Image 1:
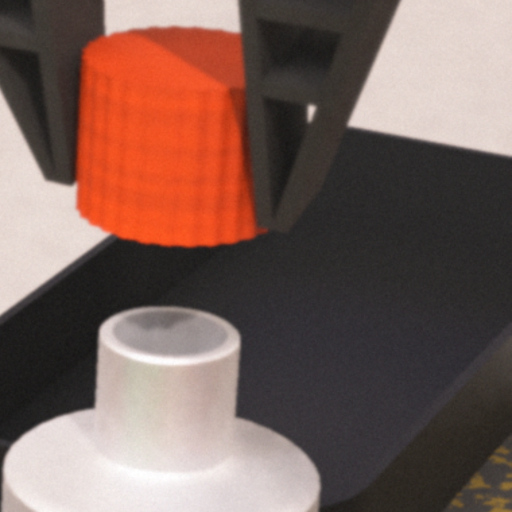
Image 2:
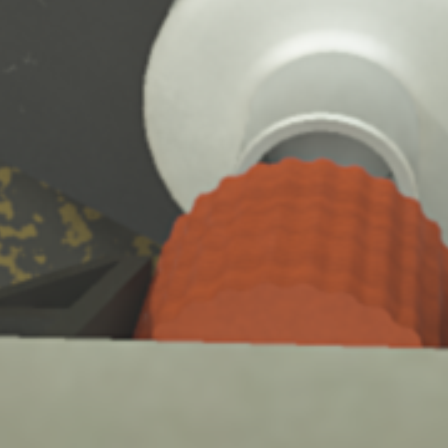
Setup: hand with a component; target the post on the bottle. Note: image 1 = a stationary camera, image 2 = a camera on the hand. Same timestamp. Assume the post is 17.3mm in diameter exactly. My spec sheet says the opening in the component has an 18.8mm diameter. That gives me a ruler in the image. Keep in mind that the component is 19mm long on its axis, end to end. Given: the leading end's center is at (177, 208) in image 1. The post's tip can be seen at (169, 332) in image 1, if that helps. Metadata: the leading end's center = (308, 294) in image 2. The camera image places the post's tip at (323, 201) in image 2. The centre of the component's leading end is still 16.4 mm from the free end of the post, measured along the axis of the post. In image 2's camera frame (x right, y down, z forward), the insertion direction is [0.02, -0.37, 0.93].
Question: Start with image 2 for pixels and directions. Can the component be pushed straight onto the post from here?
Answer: Yes. It's lined up and straight, so slide it straight on.
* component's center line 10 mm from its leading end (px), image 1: (182, 130)
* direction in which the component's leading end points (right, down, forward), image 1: [-0.01, 0.90, 0.43]
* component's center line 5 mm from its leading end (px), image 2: (303, 327)
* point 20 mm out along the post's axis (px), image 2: (305, 318)
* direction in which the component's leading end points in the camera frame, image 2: [0.02, -0.37, 0.93]
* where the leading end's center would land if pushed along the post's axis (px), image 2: (322, 201)
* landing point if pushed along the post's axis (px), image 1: (170, 333)
